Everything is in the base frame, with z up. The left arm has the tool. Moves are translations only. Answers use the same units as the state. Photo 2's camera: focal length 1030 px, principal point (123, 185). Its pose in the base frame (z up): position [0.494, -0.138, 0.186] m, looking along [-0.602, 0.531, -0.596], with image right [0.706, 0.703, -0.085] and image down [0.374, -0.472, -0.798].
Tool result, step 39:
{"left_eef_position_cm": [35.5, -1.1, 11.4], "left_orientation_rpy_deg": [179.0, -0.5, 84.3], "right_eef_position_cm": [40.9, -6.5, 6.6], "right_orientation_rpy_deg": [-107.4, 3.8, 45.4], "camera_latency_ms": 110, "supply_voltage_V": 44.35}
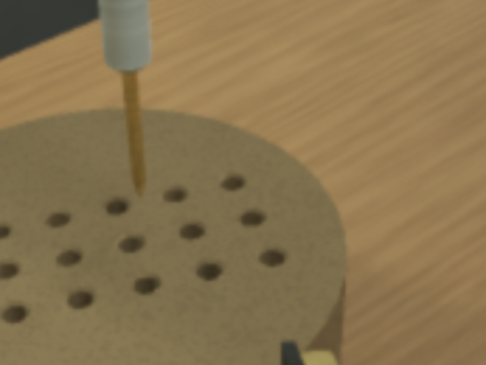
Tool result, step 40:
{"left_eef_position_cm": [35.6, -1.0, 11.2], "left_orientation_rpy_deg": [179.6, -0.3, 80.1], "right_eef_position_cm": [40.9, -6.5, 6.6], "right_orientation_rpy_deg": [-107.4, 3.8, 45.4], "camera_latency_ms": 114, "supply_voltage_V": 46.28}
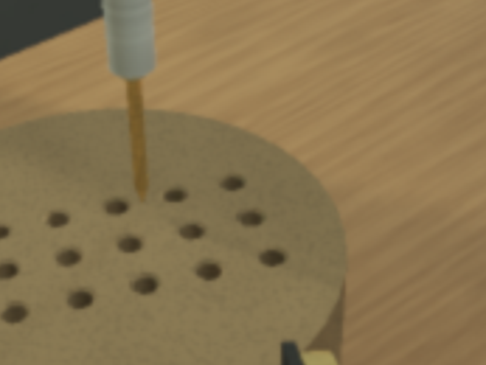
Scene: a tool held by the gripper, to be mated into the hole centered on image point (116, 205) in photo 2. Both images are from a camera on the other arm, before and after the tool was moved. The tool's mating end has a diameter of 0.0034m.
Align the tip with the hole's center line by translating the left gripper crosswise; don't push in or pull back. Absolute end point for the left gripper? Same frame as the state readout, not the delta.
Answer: [35.0, -1.3, 11.2]
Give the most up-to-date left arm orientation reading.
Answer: [179.6, -0.3, 80.1]
